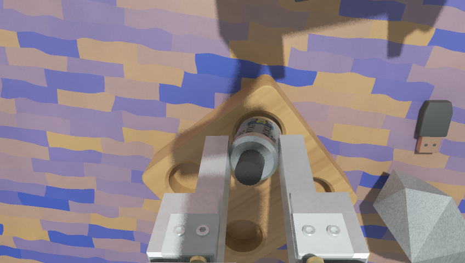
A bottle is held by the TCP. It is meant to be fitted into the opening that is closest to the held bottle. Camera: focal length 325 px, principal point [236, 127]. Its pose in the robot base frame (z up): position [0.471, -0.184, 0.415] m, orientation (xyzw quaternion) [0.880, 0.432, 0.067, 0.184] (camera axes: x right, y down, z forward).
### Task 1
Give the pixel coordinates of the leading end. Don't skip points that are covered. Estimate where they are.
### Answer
[260, 135]
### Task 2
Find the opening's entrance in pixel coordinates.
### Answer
[259, 135]
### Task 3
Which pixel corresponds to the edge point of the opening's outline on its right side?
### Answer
[282, 134]
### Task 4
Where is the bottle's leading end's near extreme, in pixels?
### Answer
[258, 118]
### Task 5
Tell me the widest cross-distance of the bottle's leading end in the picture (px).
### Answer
37 px
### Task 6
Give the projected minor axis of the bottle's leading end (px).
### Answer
33 px
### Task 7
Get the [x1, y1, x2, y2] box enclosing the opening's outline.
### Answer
[235, 113, 282, 156]
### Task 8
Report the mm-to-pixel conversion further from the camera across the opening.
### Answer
1.6
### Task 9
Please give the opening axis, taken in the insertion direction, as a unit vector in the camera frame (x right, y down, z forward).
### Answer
[0.04, -0.38, 0.92]
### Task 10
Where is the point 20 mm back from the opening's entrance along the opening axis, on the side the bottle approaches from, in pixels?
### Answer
[260, 151]
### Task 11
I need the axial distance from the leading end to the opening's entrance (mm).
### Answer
4.2 mm
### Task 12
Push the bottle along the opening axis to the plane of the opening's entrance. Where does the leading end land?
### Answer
[259, 132]
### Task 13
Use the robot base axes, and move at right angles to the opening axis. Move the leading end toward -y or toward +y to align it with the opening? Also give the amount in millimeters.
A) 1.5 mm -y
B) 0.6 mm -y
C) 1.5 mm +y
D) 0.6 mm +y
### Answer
A
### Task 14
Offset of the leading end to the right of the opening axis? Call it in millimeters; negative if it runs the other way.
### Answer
0.6
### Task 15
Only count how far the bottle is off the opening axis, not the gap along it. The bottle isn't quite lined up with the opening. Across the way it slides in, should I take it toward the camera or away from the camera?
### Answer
away
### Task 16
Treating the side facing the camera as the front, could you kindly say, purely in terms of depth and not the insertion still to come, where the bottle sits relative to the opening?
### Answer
In front of it
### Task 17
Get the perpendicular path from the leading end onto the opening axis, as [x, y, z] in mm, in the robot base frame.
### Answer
[1.3, -1.5, 0.0]
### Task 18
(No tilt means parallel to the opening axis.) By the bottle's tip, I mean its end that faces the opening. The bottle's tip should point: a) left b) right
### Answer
a
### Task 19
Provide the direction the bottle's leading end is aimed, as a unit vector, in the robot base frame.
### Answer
[0.09, 0.13, -0.99]
